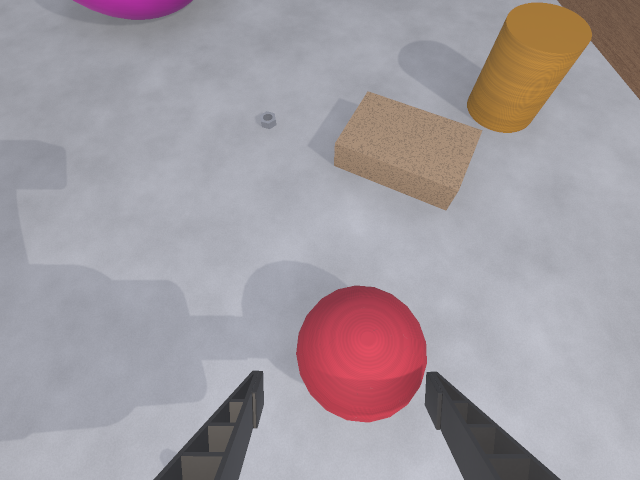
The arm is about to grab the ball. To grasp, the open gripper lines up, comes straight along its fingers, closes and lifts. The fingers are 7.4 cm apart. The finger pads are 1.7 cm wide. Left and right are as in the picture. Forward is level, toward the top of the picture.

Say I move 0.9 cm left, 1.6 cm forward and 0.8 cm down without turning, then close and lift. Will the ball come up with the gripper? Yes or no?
No

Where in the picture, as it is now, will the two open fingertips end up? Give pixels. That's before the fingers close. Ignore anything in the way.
[250, 354] and [398, 355]
